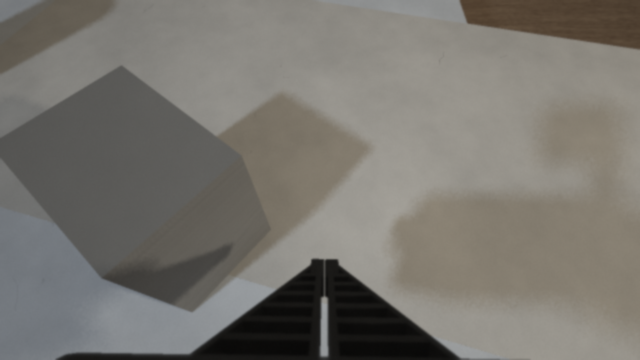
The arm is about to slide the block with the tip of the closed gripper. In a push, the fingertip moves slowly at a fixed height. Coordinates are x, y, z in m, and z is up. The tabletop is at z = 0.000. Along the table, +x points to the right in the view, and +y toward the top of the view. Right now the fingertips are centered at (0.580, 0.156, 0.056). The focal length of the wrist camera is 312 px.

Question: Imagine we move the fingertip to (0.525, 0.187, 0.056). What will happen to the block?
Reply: It slides along with almost no turn.

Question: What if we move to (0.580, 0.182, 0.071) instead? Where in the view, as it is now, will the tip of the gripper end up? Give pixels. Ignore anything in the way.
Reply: (324, 193)

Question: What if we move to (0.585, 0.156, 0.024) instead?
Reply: (333, 285)
